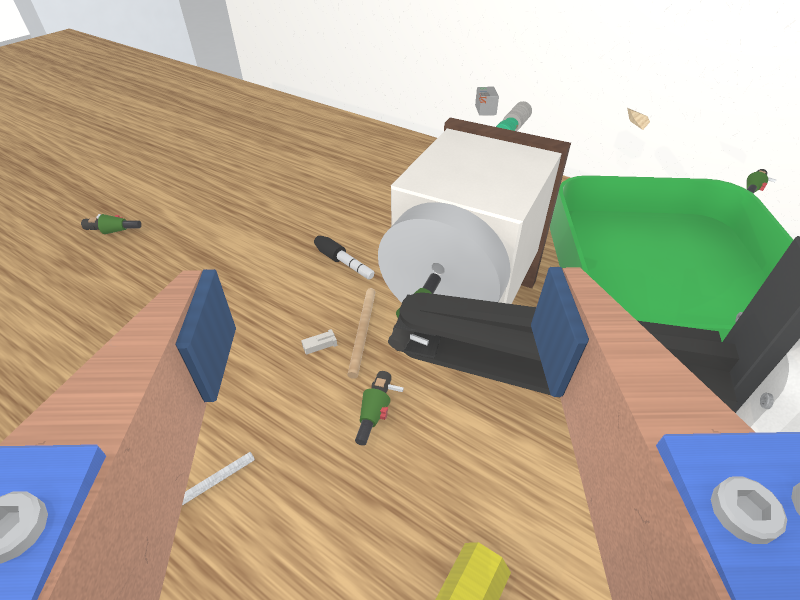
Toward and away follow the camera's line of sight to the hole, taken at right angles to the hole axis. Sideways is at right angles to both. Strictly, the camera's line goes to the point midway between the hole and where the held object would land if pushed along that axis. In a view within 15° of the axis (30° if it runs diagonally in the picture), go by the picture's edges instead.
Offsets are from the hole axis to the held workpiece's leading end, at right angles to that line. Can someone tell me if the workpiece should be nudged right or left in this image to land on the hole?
It should be nudged left.
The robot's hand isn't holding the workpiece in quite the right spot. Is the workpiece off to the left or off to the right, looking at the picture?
It's off to the right.
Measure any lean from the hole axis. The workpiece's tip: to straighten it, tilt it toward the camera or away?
Away, by 8°.
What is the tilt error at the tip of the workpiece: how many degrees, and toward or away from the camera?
8° toward the camera
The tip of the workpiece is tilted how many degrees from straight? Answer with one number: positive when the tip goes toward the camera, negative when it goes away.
+8°
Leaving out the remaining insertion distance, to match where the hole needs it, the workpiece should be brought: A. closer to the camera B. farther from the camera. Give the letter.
A
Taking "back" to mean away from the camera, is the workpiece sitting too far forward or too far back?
too far back
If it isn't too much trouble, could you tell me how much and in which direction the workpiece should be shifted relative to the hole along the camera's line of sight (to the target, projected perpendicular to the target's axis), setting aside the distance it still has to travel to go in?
2 mm toward the camera
